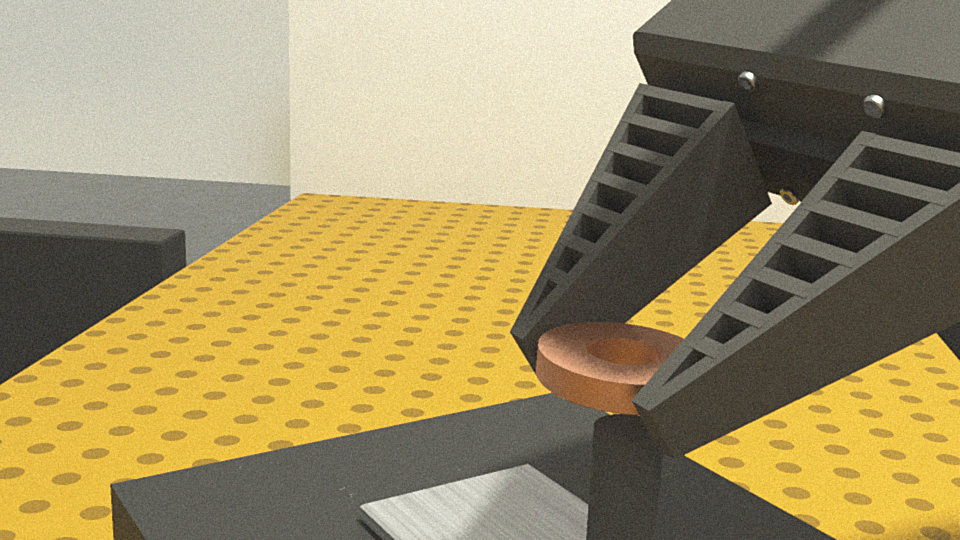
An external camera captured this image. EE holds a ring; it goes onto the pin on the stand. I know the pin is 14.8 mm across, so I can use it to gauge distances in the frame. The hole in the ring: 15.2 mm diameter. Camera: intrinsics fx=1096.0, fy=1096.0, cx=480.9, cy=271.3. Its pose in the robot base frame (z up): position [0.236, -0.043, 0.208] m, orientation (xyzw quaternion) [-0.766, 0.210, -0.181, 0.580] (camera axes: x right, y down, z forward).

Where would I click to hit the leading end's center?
(620,380)
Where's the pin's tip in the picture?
(629,427)
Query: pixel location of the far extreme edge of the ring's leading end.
(622,350)
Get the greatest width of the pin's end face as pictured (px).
71
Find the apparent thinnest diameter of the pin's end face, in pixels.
28
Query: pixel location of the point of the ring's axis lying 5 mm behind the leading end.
(622,357)
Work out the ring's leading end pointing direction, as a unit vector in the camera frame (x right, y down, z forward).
[-0.07, 0.95, 0.29]
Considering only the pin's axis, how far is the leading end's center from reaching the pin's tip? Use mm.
10.9 mm
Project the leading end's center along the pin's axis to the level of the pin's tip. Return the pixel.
(616,429)
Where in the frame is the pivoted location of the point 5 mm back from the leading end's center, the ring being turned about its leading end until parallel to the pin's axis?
(621,357)
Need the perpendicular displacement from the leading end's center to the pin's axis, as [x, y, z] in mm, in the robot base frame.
[3.0, -0.4, 0.0]
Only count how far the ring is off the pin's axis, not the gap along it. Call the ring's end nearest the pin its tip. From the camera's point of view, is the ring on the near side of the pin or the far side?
The near side.
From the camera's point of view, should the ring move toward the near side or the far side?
Toward the far side.
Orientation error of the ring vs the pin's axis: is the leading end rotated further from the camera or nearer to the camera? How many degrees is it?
1° further
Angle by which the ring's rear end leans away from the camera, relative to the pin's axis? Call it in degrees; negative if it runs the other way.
-1
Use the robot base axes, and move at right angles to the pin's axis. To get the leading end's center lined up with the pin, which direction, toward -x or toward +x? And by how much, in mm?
3.0 mm +x
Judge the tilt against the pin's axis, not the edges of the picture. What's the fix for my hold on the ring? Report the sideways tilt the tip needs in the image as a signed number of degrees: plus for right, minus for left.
2°
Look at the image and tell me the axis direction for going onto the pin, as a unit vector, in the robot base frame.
[0.00, 0.00, -1.00]
